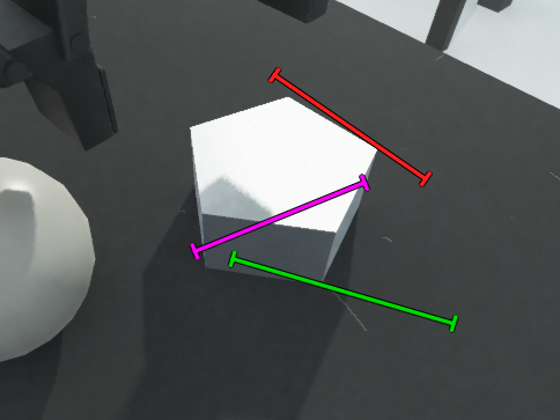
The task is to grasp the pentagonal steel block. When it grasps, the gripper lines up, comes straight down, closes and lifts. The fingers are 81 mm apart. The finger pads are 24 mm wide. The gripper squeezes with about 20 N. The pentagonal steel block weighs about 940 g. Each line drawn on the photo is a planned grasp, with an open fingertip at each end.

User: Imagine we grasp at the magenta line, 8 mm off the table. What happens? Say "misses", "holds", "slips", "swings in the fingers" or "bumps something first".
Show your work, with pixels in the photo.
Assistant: Open fingertips: (194, 251) and (364, 182)
Way in: clear.
The fingers overlap it by 26 mm from their tips.
Width at the pads: 73 mm
Once gripped, the pads press on it head-on.
Weight: about 940 g
Center of mass: (274, 189), 8 mm horizontally from the middle of where it's gripped
The pads can hold that.
Answer: holds
